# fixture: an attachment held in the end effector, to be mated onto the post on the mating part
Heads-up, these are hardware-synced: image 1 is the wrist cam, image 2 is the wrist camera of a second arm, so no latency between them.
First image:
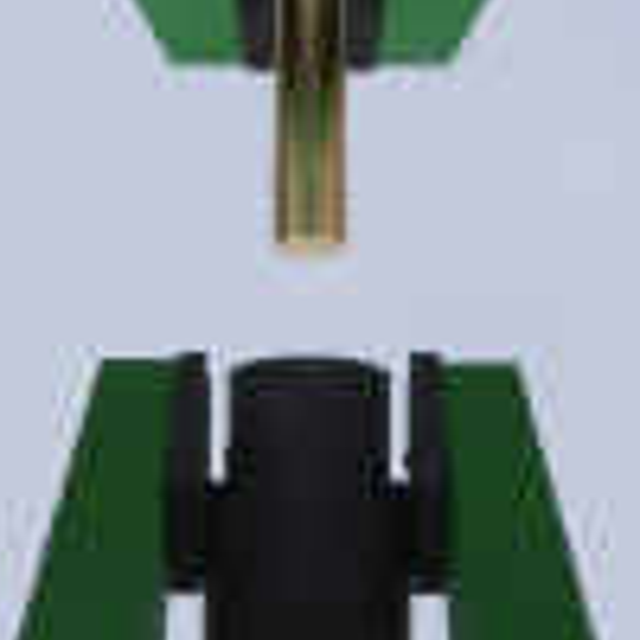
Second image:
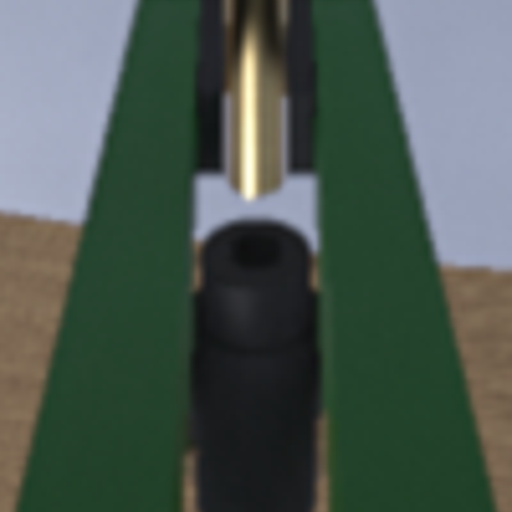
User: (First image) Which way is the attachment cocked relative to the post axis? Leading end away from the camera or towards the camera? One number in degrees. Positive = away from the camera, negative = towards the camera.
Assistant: 0
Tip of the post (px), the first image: [309, 247]
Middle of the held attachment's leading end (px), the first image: [308, 372]
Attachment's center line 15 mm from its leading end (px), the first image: [307, 564]
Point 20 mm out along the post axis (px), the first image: [307, 498]
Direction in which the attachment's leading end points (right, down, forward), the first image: [0.02, -0.89, 0.45]
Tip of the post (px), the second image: [256, 179]
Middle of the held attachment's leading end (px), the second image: [256, 250]
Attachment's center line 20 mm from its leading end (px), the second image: [256, 375]
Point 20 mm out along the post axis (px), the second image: [256, 314]
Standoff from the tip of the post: 10.1 mm
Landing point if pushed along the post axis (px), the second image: [256, 179]
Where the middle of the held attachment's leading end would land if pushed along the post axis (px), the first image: [309, 247]
